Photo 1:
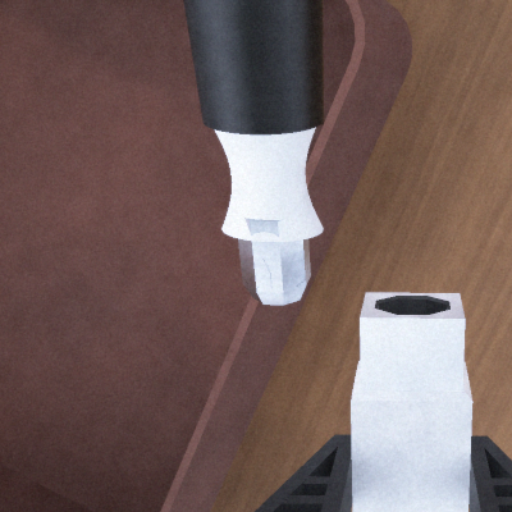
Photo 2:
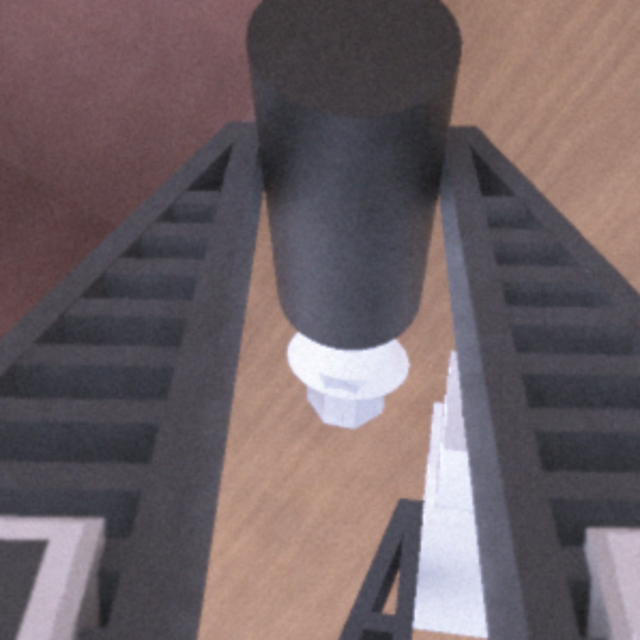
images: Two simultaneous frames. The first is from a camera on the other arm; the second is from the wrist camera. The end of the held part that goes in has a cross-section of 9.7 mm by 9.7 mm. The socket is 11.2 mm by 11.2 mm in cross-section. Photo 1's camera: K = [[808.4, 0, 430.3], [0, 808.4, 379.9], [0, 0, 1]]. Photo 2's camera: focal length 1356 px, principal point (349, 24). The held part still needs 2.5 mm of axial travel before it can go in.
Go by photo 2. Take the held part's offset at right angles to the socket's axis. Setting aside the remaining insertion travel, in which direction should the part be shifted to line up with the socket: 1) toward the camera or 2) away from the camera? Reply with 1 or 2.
2
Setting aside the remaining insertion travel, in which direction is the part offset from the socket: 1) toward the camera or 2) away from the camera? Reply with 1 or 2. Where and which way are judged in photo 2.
1
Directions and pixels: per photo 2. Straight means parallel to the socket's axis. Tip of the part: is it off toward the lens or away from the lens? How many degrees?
Away from the lens, 12°
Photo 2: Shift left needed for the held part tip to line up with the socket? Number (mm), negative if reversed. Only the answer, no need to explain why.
-21.0
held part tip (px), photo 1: (278, 294)
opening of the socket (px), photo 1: (412, 304)
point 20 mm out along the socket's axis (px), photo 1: (414, 179)
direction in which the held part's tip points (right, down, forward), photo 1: [-0.02, 0.85, 0.53]
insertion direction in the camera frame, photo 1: [-0.02, 0.94, 0.34]
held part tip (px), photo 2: (347, 400)
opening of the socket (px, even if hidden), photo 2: (508, 406)
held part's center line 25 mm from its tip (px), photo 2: (349, 299)
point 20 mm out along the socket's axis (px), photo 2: (524, 301)
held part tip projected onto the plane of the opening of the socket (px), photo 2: (346, 412)
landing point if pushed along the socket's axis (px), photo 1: (279, 309)
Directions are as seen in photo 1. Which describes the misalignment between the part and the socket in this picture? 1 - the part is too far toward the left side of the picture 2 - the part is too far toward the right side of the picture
1
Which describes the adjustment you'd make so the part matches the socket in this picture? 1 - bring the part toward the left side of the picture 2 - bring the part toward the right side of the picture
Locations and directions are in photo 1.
2
